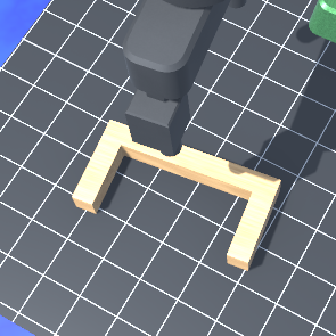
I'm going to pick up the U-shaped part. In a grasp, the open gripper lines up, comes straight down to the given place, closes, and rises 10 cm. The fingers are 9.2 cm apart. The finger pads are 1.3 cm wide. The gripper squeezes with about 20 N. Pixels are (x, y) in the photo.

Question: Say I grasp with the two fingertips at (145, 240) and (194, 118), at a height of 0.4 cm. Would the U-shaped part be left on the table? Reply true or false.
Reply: false
